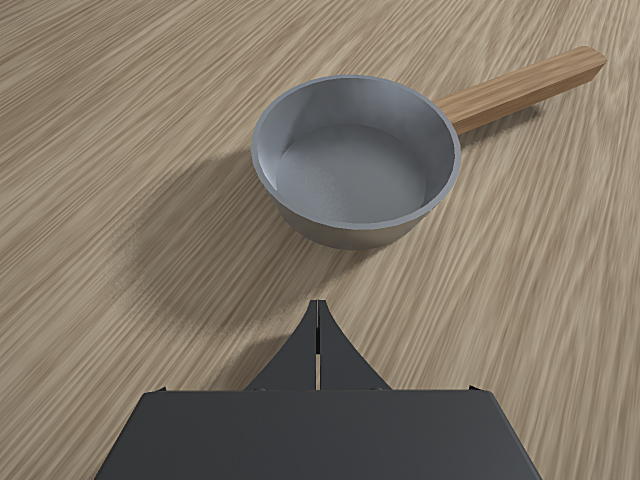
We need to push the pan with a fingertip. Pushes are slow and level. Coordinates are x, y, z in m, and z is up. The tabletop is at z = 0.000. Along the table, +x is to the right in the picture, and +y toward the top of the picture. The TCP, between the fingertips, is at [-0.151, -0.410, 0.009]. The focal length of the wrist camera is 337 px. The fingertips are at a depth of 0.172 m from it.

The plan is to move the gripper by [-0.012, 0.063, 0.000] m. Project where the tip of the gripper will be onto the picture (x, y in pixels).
[297, 208]

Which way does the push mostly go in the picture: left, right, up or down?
up

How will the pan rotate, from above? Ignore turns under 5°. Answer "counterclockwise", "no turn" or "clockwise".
clockwise
